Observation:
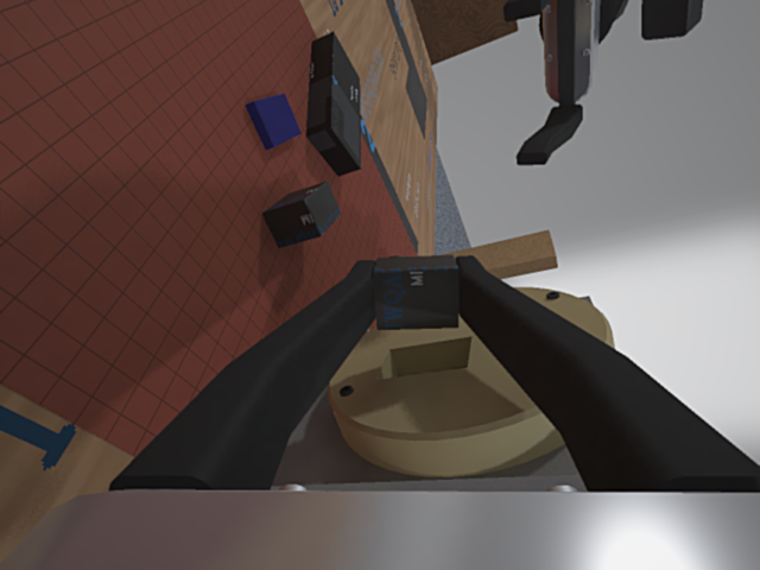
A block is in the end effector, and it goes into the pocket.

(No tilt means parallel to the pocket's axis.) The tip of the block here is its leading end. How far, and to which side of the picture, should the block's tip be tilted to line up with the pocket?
13.9° to the right

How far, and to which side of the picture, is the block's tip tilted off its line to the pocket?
13.9° to the left

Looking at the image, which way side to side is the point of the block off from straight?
Left

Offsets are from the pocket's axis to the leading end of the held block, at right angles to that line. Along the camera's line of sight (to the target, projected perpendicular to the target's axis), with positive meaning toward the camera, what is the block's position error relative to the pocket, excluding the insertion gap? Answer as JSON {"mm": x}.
{"mm": -2.9}

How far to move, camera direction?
2.9 mm toward the camera.

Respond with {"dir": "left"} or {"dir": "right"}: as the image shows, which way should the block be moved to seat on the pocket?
{"dir": "left"}

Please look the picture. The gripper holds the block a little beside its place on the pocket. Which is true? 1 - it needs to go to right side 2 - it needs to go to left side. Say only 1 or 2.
2

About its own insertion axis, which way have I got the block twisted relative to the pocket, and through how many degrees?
Counterclockwise, through 11.6 degrees.

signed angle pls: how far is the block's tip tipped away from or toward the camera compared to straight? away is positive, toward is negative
+4.2°
